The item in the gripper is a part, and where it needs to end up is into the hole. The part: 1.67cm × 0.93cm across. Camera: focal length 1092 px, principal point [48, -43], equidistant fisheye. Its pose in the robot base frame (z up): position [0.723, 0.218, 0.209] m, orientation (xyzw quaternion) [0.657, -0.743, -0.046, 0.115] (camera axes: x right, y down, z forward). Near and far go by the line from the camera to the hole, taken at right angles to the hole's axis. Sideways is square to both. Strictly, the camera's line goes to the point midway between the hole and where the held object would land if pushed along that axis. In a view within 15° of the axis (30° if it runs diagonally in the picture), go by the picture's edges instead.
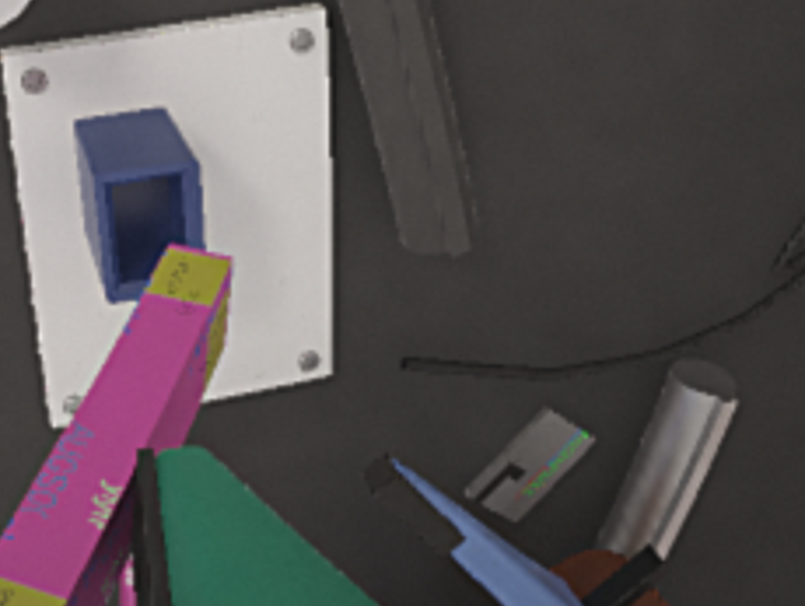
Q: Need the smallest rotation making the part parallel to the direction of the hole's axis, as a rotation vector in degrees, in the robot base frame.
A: [30, 6, 0]

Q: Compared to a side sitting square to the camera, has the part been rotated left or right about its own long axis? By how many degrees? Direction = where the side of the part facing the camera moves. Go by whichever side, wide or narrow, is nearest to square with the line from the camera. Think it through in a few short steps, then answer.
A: Across its tip, its midline runs from [171, 288] to [227, 300]
Square to the camera, that would run from [172, 282] to [225, 306]
So it's rolled about 16° left
So: 16° left

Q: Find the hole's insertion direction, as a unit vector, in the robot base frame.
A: [0.00, 0.00, -1.00]

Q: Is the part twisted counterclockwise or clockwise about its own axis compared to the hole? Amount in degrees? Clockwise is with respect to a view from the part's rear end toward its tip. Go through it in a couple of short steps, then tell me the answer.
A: Across its tip, its midline runs from [171, 288] to [227, 300]
Matched to the hole, that would run from [171, 291] to [227, 298]
So it's rolled about 6° clockwise
So: 6° clockwise

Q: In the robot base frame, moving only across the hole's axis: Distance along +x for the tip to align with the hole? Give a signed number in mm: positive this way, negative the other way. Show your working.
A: Move right ≈ -2.7 mm, along [0.30, -0.96, 0.00]
Move farther from the camera ≈ 8.5 mm, along [-0.96, -0.30, 0.00]
x: -2.7 × 0.3 + 8.5 × -0.96 = -9.0 mm
So: -9.0

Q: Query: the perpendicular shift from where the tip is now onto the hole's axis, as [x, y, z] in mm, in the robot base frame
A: [-8.9, 0.1, 0.0]

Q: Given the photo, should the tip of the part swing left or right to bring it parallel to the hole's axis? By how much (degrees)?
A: 31° left

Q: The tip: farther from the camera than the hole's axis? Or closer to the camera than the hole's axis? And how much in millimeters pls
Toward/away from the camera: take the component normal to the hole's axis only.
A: 8.5 mm closer

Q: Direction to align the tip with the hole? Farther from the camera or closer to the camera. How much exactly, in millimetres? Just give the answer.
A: 8.5 mm farther

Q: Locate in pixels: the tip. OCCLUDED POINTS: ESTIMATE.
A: [199, 294]

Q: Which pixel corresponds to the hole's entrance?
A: [152, 234]

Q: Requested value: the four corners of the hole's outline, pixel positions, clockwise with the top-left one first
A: [112, 189], [183, 177], [190, 276], [122, 287]

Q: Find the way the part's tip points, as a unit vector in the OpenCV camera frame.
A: [0.39, -0.35, 0.85]

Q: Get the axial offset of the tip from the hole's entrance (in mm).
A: 36.7

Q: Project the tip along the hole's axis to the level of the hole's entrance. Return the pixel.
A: [149, 188]

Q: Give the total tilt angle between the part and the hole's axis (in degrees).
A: 31
